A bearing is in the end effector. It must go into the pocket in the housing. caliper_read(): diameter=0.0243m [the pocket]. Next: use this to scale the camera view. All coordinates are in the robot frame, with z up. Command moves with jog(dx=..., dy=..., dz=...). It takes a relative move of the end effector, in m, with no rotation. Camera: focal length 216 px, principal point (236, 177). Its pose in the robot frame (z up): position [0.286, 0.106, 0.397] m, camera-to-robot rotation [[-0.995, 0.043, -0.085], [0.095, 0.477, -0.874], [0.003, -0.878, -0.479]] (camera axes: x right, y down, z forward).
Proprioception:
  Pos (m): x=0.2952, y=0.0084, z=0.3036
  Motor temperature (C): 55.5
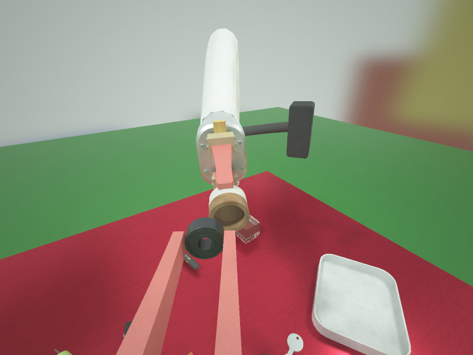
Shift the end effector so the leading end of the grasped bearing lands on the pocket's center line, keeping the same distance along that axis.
jog(dx=-0.0166, dy=-0.0002, dz=-0.0119)
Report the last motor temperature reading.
55.5 C
